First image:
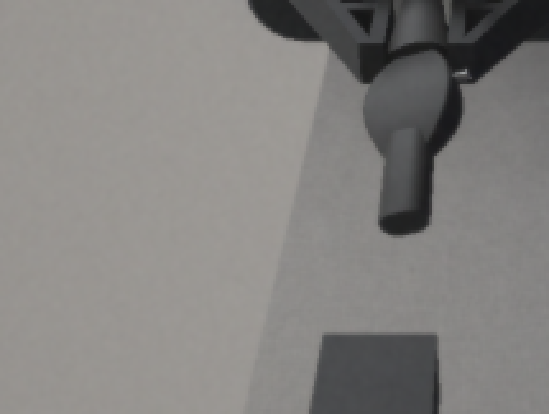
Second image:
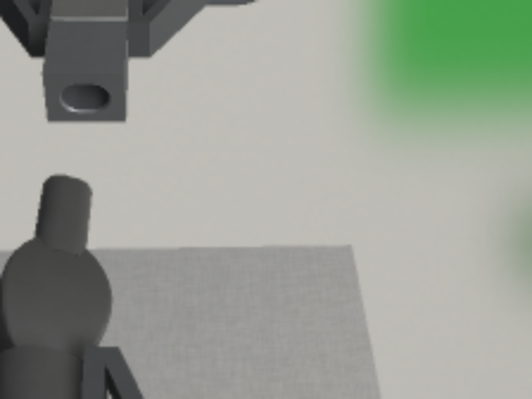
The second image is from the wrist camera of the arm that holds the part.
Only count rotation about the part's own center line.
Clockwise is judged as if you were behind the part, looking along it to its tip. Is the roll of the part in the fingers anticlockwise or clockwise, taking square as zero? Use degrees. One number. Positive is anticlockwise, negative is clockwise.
-19
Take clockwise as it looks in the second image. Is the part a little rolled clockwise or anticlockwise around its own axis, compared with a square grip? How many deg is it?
19 degrees clockwise
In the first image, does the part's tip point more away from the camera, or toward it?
Toward
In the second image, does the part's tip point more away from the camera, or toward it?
Away
